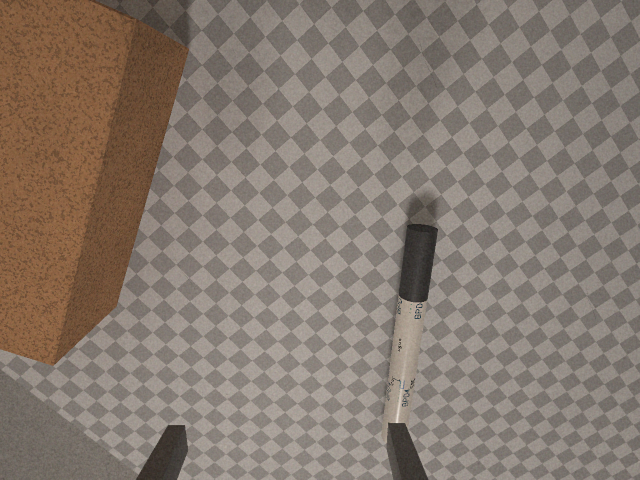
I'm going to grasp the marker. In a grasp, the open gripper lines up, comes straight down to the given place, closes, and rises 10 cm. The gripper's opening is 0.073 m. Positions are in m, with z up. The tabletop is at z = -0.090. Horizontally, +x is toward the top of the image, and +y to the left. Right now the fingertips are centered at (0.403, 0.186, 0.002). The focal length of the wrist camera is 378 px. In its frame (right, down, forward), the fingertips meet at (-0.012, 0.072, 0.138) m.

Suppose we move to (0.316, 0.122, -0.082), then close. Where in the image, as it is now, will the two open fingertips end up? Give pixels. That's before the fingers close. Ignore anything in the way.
(342, 440) and (455, 439)

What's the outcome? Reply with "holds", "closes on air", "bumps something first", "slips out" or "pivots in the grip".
holds

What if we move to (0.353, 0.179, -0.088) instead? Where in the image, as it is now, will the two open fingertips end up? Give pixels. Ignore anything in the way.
(253, 386) and (368, 385)

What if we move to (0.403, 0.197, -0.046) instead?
(195, 358) and (346, 357)

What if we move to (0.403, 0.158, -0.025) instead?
(272, 388) and (440, 386)

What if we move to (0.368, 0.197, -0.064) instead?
(212, 393) and (343, 392)

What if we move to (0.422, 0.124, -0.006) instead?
(356, 378) and (553, 376)

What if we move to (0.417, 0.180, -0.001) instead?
(202, 400) and (406, 398)

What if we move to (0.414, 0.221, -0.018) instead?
(113, 378) and (294, 376)
